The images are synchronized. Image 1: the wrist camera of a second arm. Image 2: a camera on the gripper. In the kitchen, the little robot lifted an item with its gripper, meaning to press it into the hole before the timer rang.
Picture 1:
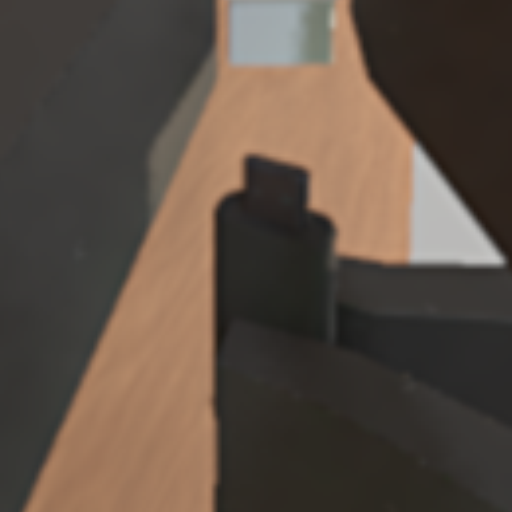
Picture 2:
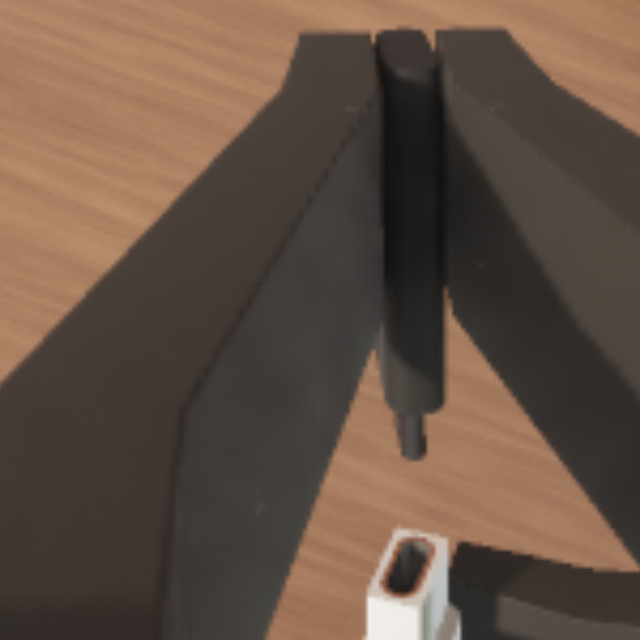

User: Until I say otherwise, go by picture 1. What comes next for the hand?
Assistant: Twist the item 23° clockwise, as seen from its tail end. Then slide it straight in.
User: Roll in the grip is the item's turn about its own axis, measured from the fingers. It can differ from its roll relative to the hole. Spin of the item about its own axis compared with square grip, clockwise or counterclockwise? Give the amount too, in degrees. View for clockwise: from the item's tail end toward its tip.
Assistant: 2° counterclockwise
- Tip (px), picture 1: [276, 164]
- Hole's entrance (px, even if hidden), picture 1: [278, 49]
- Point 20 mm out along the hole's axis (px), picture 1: [275, 201]
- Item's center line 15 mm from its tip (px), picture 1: [273, 272]
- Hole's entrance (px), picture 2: [408, 566]
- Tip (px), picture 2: [409, 438]
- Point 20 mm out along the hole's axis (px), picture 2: [410, 395]
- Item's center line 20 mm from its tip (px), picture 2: [408, 260]
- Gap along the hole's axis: 15 mm
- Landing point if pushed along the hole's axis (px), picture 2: [408, 566]
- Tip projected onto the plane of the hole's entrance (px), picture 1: [278, 49]
